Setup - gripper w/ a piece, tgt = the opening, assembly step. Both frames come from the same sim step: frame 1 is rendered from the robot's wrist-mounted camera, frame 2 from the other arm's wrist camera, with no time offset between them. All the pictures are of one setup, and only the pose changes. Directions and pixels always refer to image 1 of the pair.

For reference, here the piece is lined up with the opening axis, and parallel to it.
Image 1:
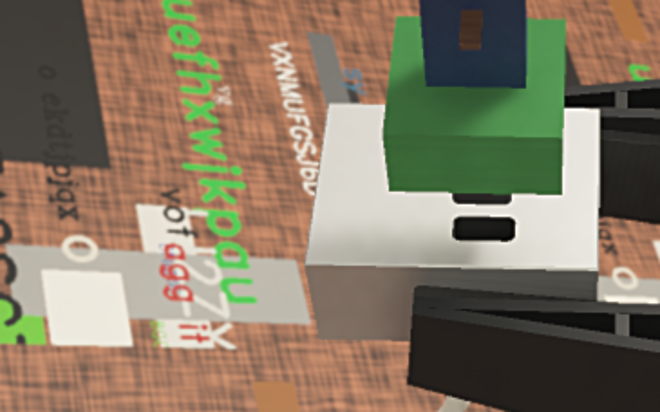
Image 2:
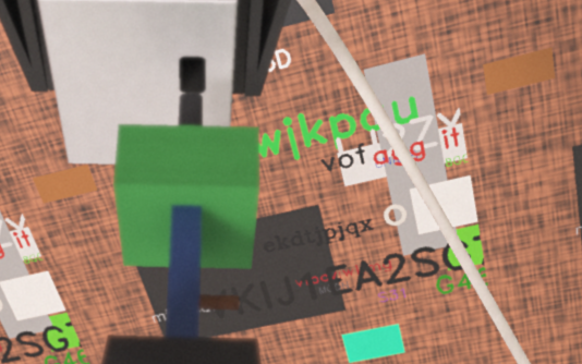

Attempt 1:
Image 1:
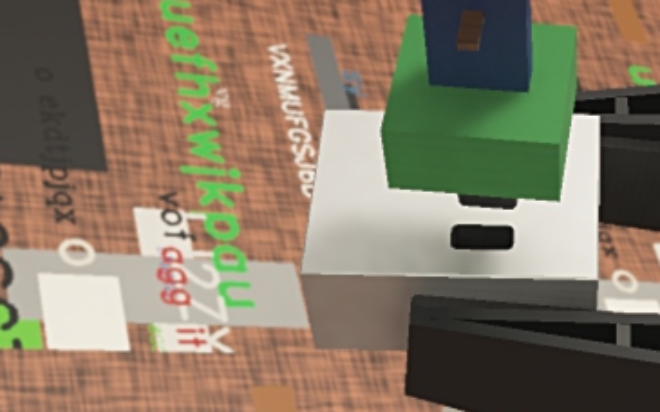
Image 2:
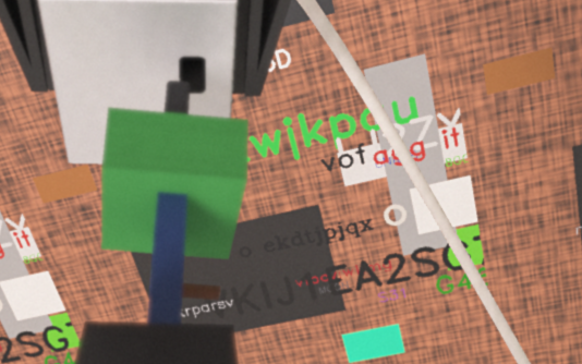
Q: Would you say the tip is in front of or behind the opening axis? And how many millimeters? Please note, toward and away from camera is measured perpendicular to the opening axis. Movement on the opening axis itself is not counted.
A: behind, 2 mm
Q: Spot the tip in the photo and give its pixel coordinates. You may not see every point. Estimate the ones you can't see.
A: (488, 197)
